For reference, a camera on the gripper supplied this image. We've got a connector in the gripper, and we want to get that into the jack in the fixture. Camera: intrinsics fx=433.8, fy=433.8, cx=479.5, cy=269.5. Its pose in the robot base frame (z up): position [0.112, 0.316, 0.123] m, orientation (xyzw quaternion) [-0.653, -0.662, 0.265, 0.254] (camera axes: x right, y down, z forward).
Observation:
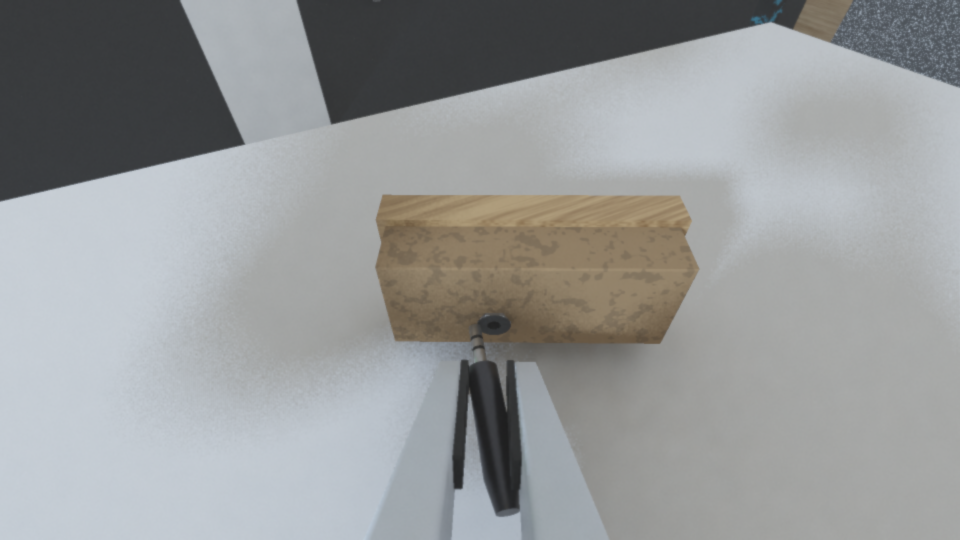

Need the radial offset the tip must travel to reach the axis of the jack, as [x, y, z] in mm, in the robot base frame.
[0.0, 5.6, 0.0]

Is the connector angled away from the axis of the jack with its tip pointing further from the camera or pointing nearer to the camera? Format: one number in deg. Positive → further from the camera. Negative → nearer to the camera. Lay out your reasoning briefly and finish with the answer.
Tip at [474, 326]
30 mm back along its center line: [492, 427]
If it were straight, that would be at [471, 429]
The difference has a component of 0.4 px nearer to the camera
At about 1.75 px/mm, that's 0.4 / 1.75 = 0.2 mm
Its back end leans asin(0.2 / 30) = 0° that way
Answer: 0

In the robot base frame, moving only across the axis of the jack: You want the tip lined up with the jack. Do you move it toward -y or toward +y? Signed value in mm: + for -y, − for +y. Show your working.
Move to the right ≈ 5.6 mm, along [0.00, 1.00, -0.01]
Move further from the camera ≈ 0.0 mm, along [0.00, -0.01, -1.00]
y: 5.6 × 1.0 + 0.0 × -0.01 = 5.6 mm
Answer: -5.6

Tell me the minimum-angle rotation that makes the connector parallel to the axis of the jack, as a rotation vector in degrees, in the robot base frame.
[0, 0, -10]

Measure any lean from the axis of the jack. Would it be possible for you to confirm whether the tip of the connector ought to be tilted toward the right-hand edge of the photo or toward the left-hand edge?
It ought to be tilted toward the right-hand edge.

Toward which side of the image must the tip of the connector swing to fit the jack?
Right

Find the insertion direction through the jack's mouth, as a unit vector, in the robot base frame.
[-1.00, 0.00, 0.00]

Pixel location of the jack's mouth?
[494, 325]

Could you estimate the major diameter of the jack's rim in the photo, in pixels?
13 px

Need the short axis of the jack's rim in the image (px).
8 px

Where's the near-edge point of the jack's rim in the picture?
[494, 321]

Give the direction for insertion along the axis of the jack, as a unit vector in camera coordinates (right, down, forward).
[0.02, -0.73, 0.68]

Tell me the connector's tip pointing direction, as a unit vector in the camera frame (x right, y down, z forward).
[-0.15, -0.72, 0.68]

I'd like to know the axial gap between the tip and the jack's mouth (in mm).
0.4 mm

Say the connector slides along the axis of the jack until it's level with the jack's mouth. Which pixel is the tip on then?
[474, 325]
